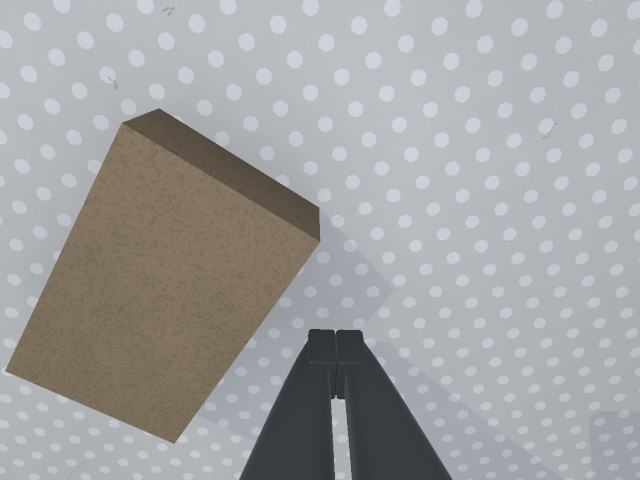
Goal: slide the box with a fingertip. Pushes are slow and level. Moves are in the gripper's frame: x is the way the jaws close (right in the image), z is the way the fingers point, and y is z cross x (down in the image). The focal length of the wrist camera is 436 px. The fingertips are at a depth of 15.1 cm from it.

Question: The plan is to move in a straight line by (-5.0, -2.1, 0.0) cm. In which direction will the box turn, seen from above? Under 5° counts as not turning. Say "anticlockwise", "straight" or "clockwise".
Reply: straight

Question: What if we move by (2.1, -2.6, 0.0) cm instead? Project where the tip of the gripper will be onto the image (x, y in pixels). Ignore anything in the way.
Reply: (403, 281)

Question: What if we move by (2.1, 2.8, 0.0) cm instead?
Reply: (387, 407)

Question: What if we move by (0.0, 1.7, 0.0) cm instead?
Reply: (332, 385)

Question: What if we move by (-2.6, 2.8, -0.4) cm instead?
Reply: (261, 414)
